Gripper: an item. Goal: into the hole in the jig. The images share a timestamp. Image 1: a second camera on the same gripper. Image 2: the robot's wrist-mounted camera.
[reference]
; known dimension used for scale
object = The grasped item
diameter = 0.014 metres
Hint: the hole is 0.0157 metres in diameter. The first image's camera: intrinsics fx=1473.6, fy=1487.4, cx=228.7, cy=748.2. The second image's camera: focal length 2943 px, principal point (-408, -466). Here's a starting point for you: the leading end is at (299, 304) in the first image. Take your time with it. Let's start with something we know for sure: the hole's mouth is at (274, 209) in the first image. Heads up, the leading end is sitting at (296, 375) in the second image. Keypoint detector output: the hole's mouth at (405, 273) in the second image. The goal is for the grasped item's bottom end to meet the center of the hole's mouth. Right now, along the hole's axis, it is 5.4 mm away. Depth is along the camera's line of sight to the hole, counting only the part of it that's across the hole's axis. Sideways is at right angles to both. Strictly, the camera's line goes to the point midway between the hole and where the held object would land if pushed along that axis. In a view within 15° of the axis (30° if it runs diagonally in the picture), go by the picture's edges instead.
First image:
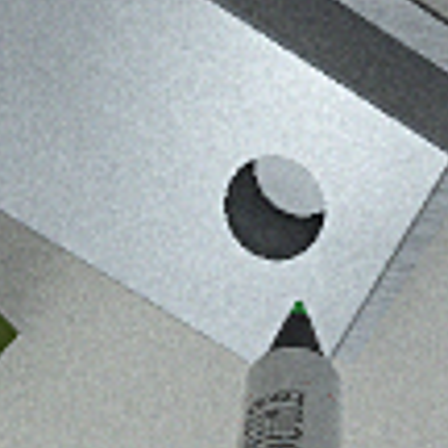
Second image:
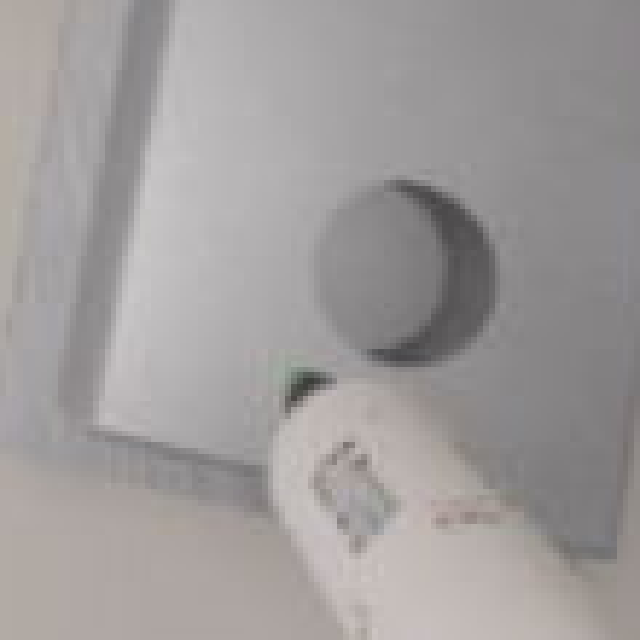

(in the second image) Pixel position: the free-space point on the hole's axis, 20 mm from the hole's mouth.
(453, 283)
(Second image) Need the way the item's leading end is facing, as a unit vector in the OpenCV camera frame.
[0.07, 0.04, 1.00]
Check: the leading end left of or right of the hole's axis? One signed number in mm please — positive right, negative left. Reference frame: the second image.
-10.5
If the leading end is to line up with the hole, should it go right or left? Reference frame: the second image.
right
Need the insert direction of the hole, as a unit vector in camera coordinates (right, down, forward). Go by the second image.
[0.08, 0.20, 0.98]
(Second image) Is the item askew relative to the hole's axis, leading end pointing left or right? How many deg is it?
left, 0.5°
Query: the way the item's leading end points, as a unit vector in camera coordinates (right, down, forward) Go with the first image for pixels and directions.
[0.07, -0.64, 0.77]
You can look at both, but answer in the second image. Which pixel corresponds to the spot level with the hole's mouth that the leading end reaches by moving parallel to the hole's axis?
(286, 371)
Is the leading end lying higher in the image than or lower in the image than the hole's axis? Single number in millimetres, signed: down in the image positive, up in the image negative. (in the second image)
8.2
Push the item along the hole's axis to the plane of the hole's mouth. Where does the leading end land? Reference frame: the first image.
(305, 291)
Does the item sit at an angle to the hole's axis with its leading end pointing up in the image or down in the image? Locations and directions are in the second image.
up
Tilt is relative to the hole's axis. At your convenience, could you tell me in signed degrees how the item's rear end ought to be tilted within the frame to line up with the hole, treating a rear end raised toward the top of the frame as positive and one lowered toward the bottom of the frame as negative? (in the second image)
+9.4°
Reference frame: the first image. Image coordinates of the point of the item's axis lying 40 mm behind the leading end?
(289, 429)
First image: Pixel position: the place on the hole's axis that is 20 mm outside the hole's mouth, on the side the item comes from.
(245, 254)
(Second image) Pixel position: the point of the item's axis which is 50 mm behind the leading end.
(423, 555)
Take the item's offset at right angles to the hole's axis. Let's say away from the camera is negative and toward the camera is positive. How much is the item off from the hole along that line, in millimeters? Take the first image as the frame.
-8.4 mm
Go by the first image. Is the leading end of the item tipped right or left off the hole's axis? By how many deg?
left, 9.0°
